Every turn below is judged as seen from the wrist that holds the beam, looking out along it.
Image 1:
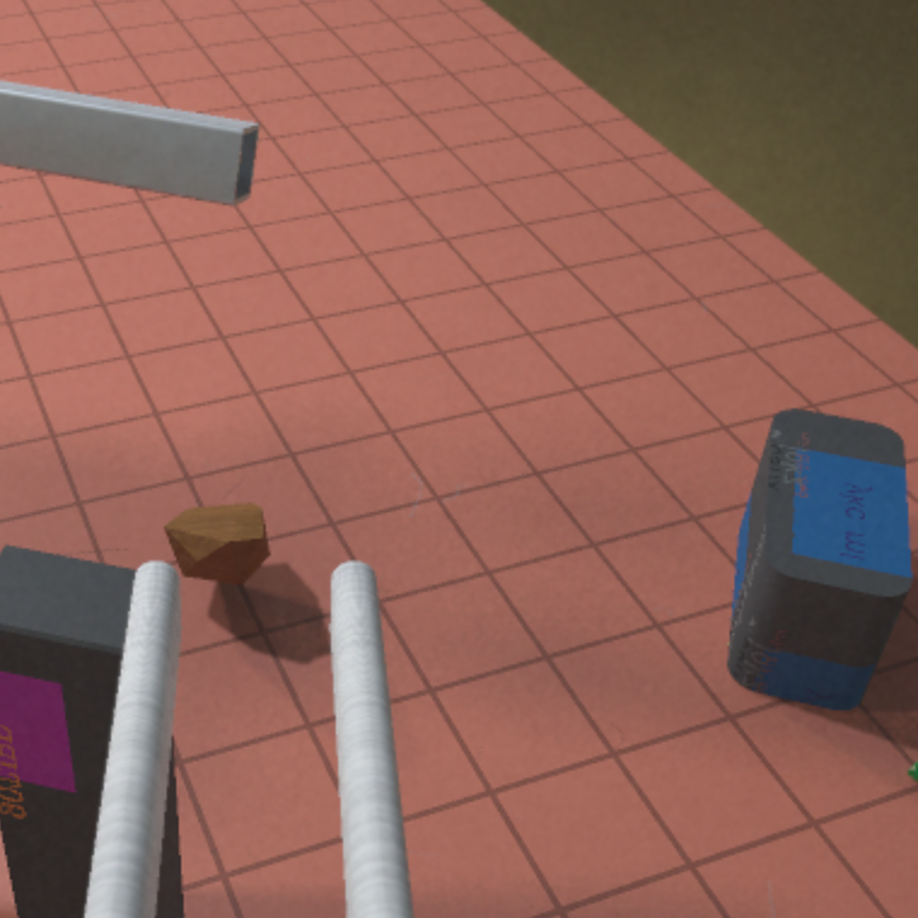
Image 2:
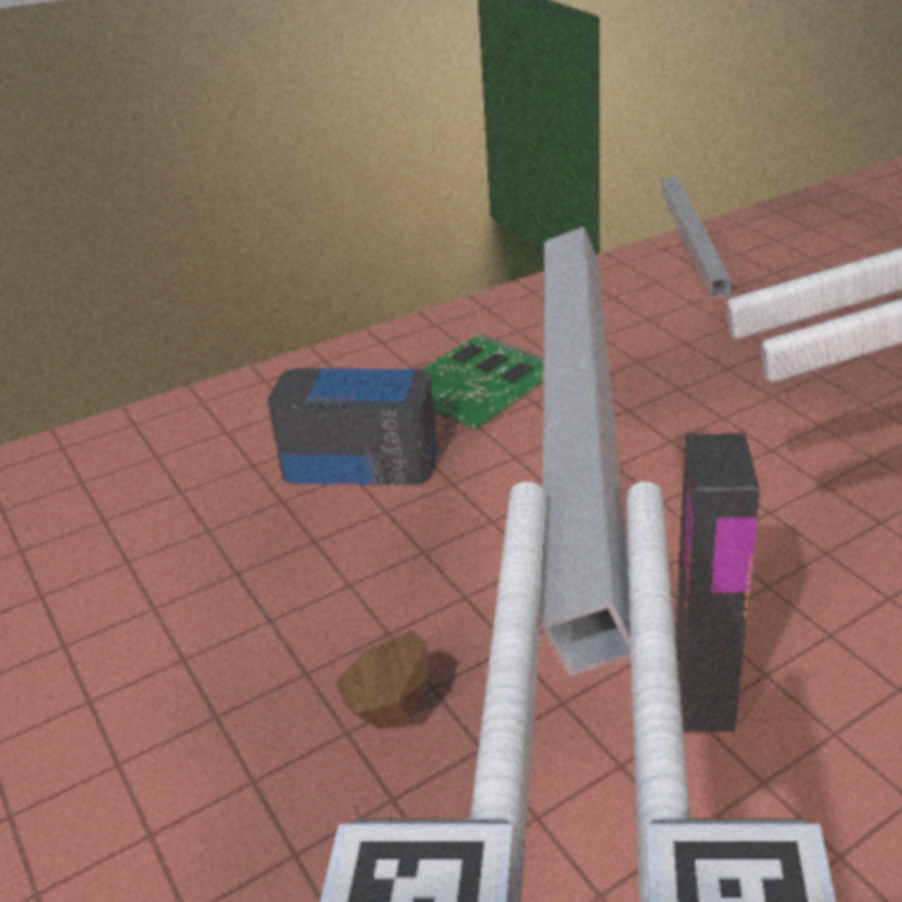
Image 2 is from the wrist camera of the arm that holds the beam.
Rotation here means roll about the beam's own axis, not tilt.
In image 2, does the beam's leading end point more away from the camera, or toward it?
away
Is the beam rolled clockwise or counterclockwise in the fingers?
counterclockwise
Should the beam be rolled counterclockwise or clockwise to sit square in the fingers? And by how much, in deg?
clockwise, 21°
